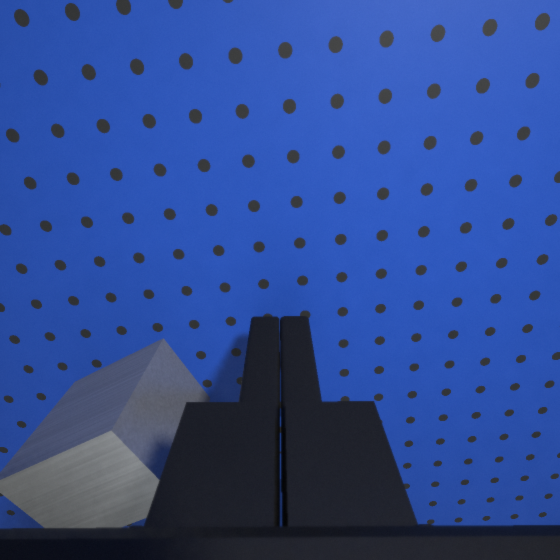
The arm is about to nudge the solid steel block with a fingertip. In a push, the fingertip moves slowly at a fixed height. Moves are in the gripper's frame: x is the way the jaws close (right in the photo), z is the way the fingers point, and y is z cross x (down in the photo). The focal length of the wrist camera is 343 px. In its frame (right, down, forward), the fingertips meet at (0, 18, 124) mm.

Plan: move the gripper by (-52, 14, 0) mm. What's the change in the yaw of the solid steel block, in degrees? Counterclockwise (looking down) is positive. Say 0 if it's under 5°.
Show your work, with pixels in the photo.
The push goes from (279, 329) to (142, 363).
In the photo, it goes mostly left.
The center of mass is at (120, 433). Projected to the push's height, it's at (135, 404).
The push's line passes above the center of mass.
Pushing left, above the center of mass, turns it counterclockwise.
Answer: 33
